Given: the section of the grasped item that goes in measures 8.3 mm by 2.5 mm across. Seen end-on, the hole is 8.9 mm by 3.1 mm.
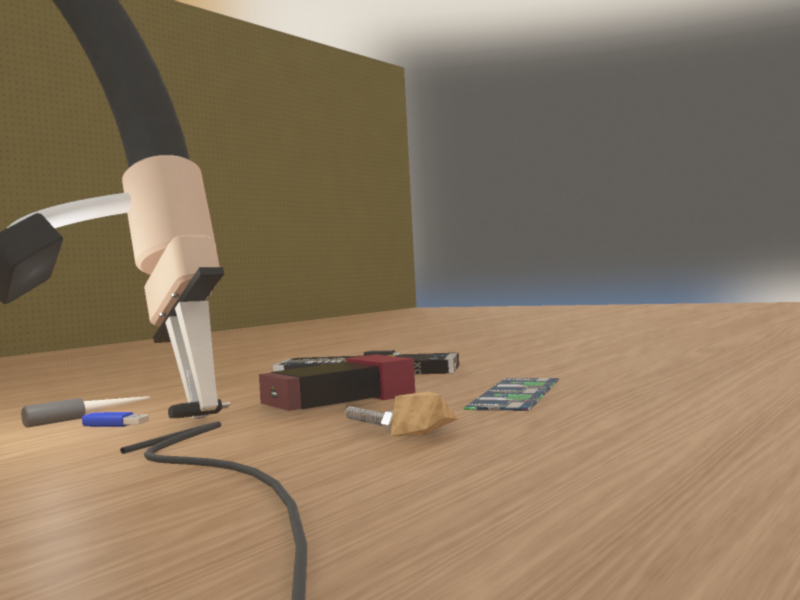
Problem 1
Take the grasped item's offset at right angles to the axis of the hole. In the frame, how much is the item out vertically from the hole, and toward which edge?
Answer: 3 mm, toward the bottom edge
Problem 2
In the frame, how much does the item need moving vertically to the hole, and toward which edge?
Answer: 3 mm, toward the top edge
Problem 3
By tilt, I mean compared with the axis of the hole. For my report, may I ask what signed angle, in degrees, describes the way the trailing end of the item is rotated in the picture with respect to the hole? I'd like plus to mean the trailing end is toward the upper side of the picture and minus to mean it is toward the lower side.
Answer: +2°
